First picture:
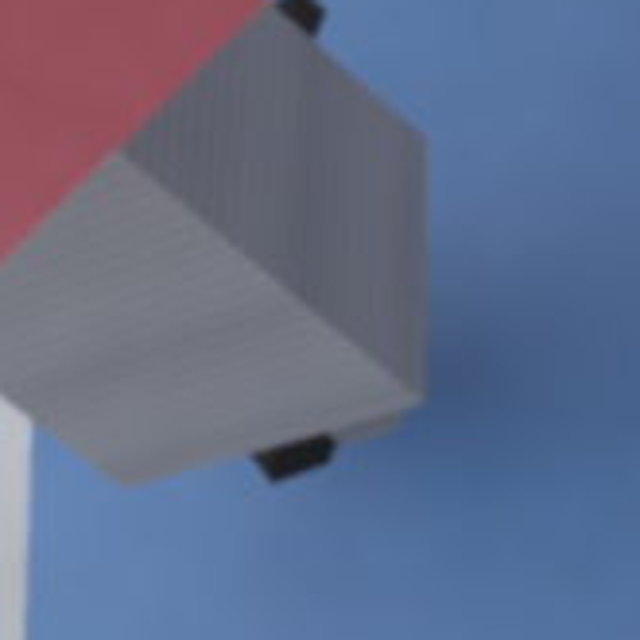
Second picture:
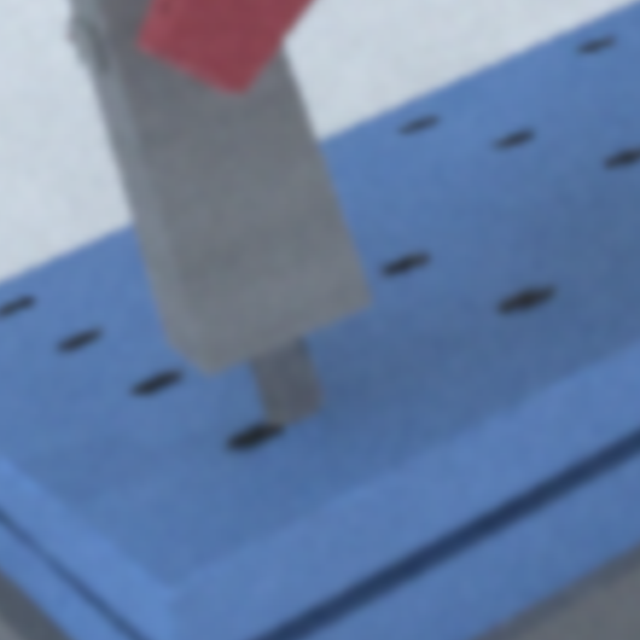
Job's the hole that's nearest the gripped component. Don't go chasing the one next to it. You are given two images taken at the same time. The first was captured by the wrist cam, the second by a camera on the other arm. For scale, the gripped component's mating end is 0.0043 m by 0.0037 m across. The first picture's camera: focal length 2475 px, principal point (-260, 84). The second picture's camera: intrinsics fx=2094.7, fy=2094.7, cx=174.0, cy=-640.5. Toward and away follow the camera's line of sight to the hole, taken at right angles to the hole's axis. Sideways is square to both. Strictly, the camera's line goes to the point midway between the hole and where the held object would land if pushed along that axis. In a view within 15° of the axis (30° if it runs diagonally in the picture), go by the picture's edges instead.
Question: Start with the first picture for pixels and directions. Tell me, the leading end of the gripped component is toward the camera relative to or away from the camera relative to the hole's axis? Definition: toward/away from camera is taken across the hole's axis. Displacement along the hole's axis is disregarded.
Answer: Toward
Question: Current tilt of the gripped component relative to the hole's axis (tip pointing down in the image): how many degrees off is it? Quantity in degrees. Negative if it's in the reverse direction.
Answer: 0
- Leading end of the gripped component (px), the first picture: (372, 395)
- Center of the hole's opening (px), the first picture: (298, 425)
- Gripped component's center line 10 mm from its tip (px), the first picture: (202, 258)
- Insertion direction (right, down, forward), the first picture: [0.70, 0.53, 0.48]
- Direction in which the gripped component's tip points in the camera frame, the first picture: [0.70, 0.53, 0.48]
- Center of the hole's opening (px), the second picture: (255, 435)
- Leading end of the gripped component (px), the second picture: (296, 412)
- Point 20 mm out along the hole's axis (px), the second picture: (162, 139)
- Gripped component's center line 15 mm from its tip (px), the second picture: (226, 191)
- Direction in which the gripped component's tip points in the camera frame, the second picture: [0.31, 0.94, -0.15]
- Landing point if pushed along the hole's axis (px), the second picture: (297, 415)
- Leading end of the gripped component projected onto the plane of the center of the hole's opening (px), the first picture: (374, 397)
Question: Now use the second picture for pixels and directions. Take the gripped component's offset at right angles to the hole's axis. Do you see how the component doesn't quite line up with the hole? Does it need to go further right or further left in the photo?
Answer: It needs to go further left.
